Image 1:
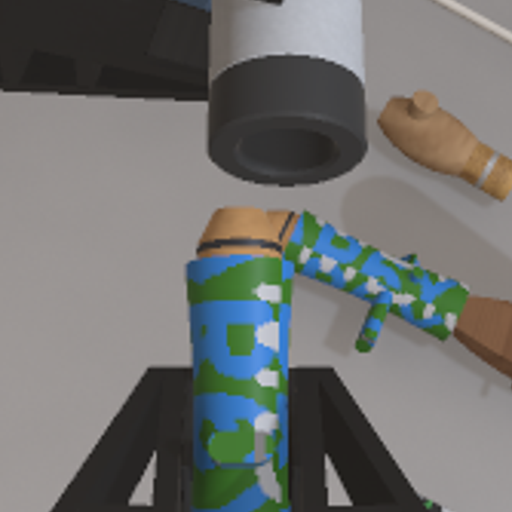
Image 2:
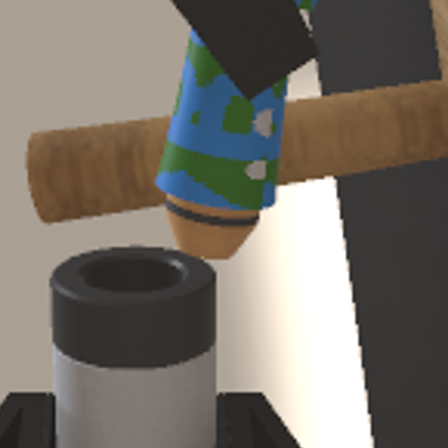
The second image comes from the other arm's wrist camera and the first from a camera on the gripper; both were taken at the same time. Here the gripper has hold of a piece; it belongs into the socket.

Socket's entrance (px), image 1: (287, 153)
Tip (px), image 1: (239, 212)
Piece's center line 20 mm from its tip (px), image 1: (240, 399)
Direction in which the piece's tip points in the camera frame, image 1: [-0.01, -0.91, 0.42]
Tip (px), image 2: (205, 250)
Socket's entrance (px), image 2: (133, 272)
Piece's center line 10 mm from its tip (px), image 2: (223, 149)
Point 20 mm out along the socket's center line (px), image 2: (130, 76)
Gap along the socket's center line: 3.8 mm
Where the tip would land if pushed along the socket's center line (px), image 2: (205, 287)
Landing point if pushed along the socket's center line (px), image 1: (239, 180)
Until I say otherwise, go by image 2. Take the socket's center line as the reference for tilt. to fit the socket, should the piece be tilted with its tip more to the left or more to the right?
right
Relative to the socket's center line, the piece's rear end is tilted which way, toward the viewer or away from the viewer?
Away
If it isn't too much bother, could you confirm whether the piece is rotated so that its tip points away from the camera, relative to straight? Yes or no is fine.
No
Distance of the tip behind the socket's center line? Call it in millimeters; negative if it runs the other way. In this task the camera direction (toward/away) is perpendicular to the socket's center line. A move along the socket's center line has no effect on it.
-4.3
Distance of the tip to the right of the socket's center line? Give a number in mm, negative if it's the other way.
7.0
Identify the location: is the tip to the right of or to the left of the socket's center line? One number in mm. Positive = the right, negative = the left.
7.0
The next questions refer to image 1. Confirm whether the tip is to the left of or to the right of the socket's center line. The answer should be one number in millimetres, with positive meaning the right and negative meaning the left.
-5.0
